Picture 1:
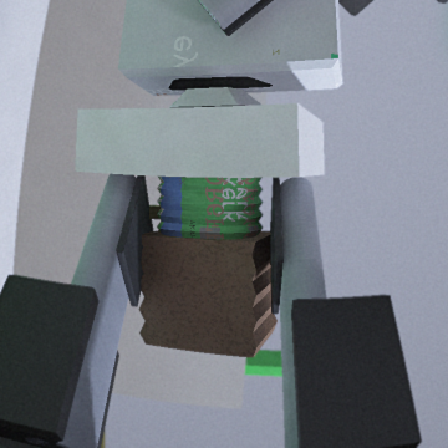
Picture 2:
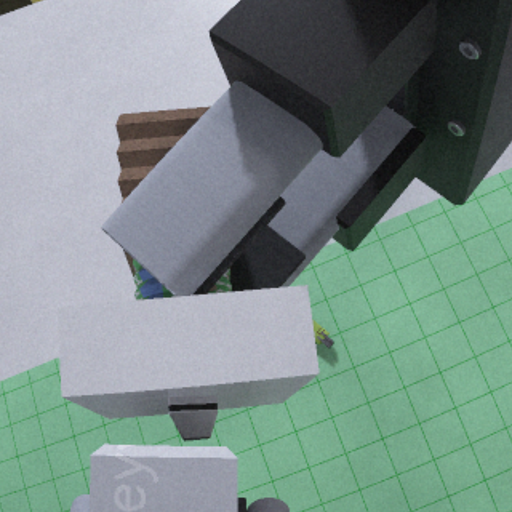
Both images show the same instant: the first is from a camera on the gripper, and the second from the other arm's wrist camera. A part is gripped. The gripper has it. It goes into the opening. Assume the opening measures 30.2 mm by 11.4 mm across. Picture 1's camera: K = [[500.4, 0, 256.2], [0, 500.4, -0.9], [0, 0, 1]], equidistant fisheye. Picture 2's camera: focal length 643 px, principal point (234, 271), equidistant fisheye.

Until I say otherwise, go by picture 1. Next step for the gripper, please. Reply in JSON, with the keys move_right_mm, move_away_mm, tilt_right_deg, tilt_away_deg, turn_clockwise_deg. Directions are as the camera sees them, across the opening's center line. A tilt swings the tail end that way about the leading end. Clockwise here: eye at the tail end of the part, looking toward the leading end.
{"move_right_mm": 1.3, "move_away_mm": 1.5, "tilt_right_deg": -2, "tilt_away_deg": -6, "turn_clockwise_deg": 2}
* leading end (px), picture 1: (210, 89)
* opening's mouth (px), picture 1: (215, 83)
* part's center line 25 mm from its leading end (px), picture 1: (210, 183)
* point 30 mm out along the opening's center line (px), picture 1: (211, 194)
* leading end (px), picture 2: (197, 438)
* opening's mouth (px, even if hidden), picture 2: (187, 449)
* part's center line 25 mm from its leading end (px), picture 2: (186, 320)
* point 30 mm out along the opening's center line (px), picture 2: (189, 306)
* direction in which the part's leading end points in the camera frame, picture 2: [0.10, 0.95, -0.29]
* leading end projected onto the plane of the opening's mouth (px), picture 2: (197, 449)
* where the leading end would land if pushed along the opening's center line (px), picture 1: (210, 81)
